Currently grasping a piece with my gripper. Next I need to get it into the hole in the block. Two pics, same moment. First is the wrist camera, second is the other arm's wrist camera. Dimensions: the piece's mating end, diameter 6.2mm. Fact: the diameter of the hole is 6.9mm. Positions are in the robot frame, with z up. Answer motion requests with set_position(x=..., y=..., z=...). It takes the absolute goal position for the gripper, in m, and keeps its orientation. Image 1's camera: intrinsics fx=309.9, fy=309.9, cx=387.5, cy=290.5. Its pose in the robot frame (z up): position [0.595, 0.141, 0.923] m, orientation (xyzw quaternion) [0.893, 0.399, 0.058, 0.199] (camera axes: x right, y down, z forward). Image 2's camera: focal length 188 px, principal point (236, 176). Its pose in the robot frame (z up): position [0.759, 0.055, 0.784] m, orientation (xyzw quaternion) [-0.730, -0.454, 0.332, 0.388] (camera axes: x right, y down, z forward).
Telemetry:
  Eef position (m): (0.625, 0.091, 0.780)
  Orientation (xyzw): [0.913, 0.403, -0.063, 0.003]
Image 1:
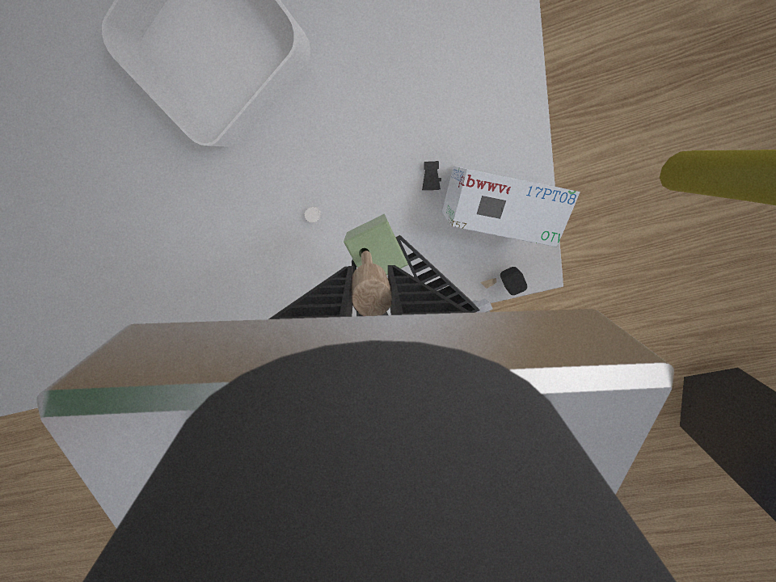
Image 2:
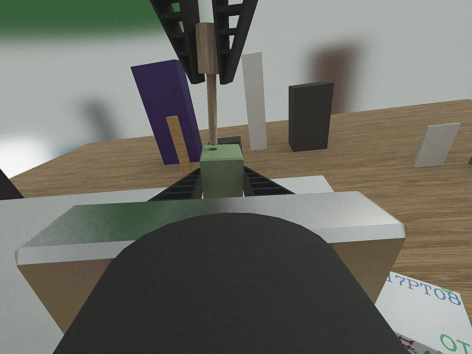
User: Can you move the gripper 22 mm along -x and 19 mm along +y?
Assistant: set_position(x=0.603, y=0.110, z=0.780)
